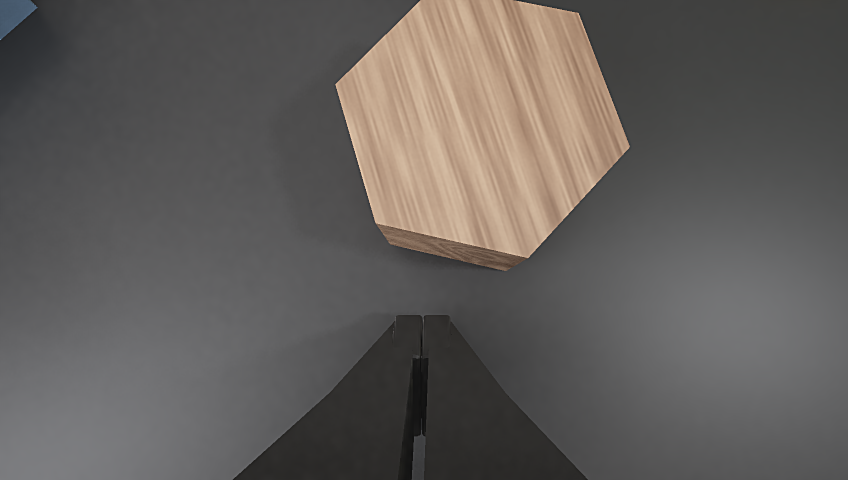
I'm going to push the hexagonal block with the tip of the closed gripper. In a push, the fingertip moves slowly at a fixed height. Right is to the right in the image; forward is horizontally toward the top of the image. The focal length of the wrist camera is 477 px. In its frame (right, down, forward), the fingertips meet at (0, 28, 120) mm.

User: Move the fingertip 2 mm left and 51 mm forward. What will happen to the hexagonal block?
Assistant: It slides, and turns clockwise by about 25° (seen from above).
